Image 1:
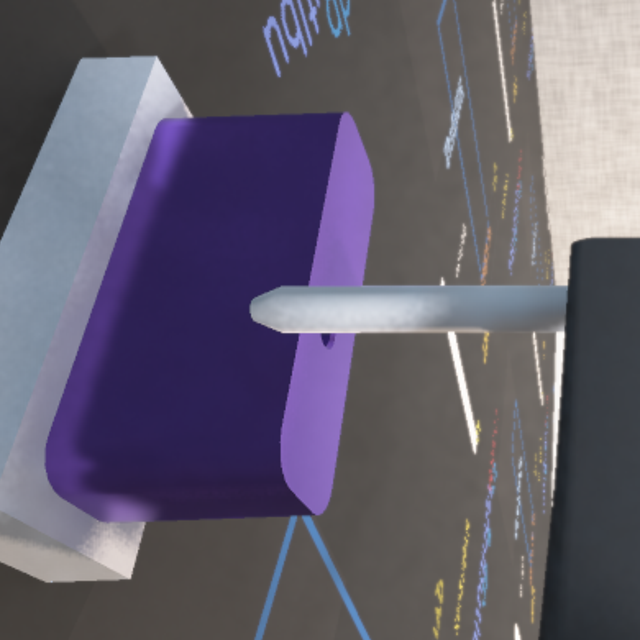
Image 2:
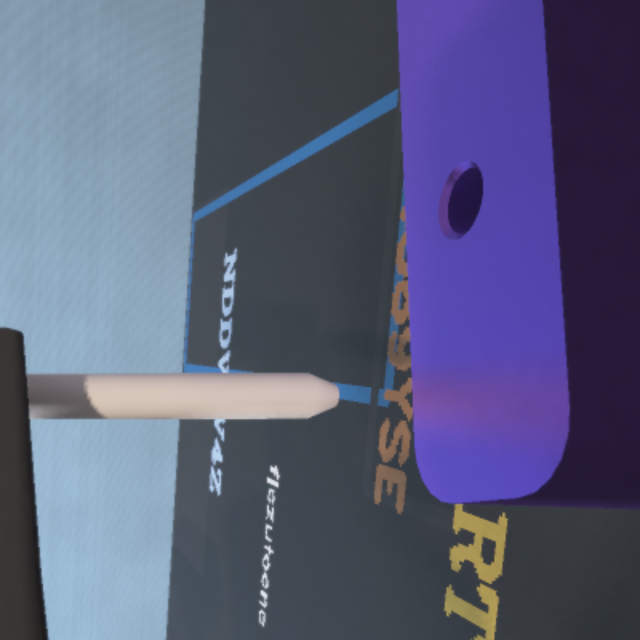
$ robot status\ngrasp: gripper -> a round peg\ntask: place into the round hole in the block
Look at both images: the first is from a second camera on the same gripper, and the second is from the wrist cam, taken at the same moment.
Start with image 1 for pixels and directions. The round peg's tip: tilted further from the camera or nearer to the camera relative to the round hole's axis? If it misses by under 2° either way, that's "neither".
neither
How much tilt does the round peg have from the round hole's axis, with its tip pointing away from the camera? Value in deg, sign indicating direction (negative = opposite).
+1
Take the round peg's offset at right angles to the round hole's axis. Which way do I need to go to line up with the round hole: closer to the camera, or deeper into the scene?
Deeper into the scene.
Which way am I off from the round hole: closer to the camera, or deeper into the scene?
Closer to the camera.
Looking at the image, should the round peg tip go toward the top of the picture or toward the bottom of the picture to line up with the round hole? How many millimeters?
down, 2.6 mm
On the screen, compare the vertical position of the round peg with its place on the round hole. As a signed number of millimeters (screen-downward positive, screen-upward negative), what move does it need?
+2.6 mm
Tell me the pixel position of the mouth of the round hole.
[327, 326]
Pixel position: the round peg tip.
[255, 309]
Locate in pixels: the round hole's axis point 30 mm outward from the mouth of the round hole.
[524, 319]
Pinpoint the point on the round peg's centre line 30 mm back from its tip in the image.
[509, 308]
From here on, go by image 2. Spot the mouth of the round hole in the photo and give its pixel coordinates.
[459, 200]
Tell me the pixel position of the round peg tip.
[333, 395]
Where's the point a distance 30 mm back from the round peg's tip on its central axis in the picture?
[83, 396]
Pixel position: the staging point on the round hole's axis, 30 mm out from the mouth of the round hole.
[131, 192]
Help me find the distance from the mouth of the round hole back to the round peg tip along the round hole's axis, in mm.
1.1 mm
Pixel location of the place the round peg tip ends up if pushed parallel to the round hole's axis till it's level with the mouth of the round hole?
[342, 395]
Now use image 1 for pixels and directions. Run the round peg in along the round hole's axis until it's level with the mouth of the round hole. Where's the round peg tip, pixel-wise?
[246, 310]
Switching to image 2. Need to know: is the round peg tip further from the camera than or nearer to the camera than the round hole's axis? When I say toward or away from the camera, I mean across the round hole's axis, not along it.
further
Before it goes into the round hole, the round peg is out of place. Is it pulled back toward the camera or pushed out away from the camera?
Pushed out
